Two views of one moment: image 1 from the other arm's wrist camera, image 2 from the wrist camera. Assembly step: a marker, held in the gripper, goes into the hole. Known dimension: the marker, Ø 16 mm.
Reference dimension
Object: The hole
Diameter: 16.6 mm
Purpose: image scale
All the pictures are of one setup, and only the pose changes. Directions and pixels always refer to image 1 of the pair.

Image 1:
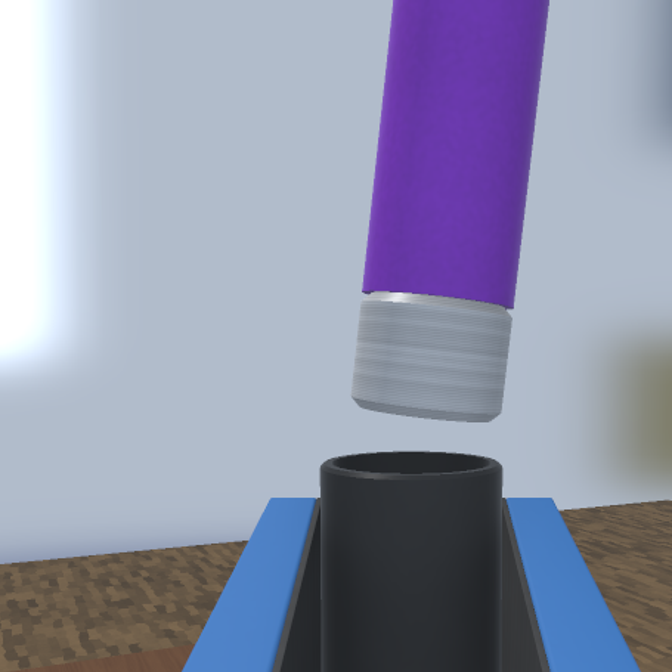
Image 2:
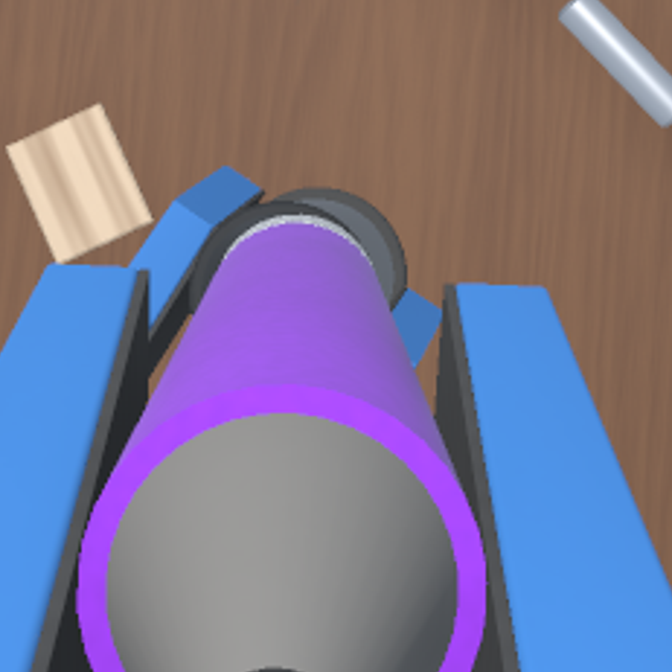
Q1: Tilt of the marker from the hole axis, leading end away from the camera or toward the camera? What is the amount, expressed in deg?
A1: 0 degrees
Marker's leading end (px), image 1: [424, 413]

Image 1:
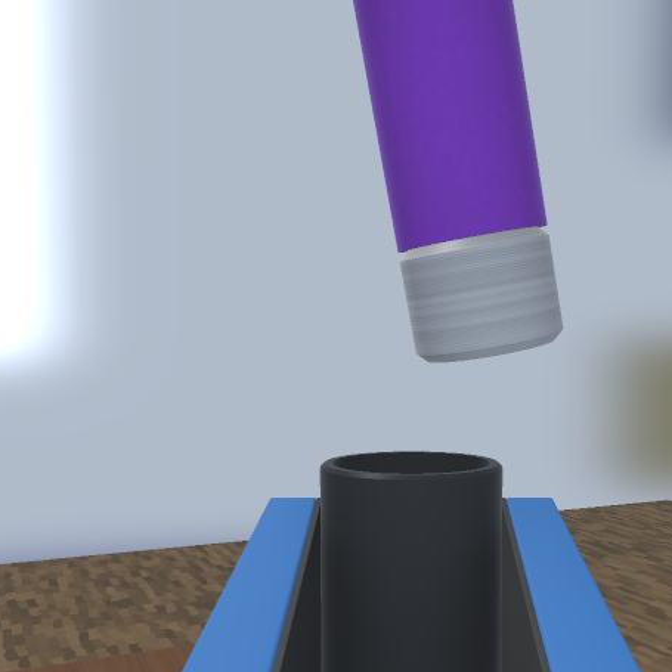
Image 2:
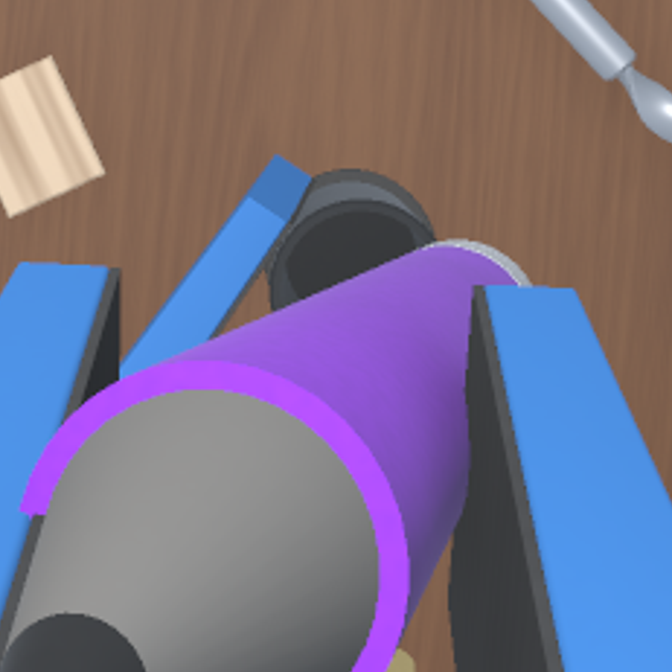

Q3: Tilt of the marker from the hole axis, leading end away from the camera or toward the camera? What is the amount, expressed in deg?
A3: Away, 5 degrees
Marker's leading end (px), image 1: [490, 349]

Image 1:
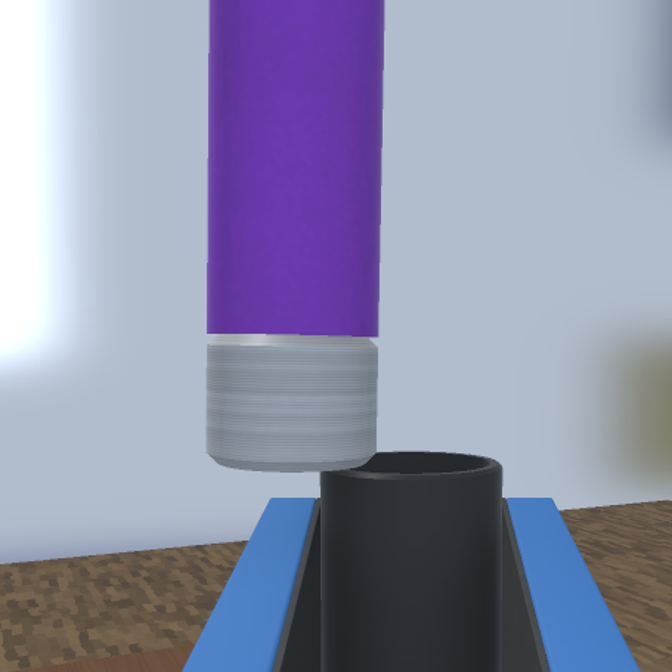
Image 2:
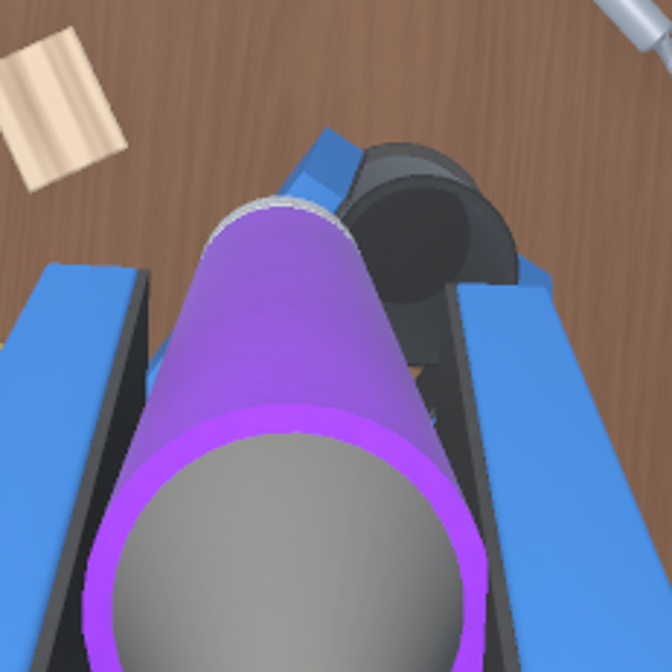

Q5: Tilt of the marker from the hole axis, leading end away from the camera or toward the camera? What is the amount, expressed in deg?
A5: 0 degrees
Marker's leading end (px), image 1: [292, 461]

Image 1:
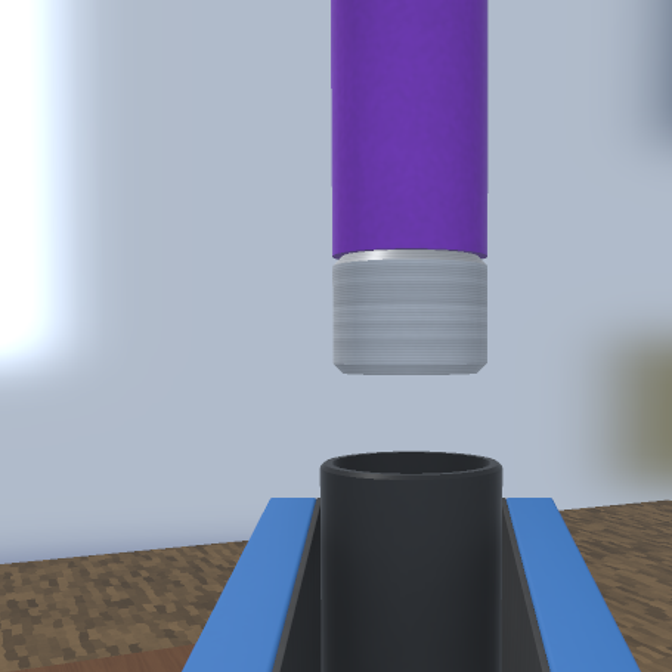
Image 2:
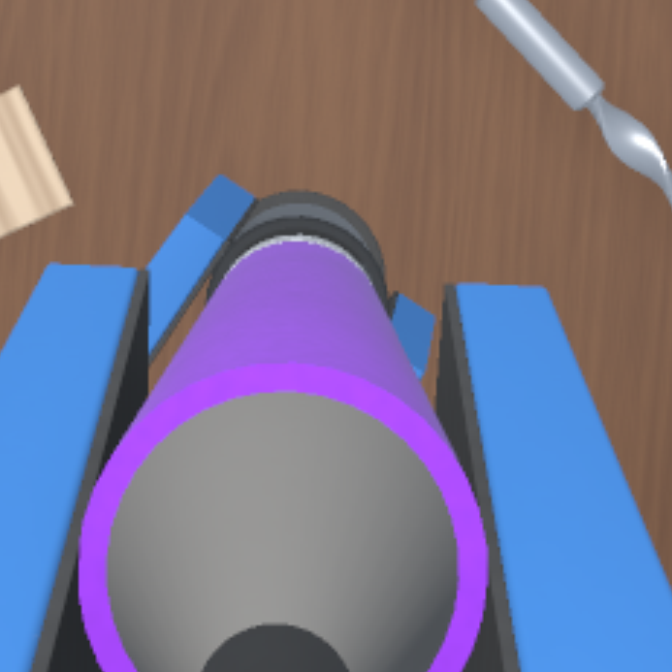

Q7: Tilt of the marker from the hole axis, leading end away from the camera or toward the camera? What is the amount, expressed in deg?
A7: 0 degrees
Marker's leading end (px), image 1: [410, 373]
